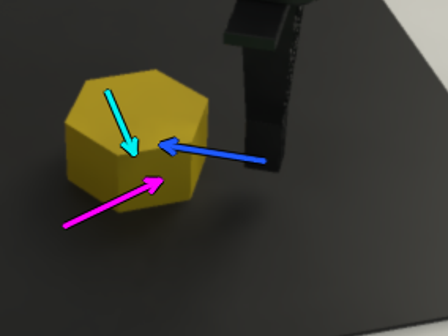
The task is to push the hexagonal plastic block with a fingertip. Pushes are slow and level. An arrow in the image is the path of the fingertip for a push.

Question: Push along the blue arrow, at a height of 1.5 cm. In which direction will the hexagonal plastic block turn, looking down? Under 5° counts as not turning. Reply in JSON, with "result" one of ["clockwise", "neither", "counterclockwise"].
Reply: {"result": "neither"}

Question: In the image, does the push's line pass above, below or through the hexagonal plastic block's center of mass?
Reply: Through it

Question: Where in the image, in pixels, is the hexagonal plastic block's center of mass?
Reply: [137, 139]

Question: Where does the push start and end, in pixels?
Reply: From [263, 160] to [162, 144]
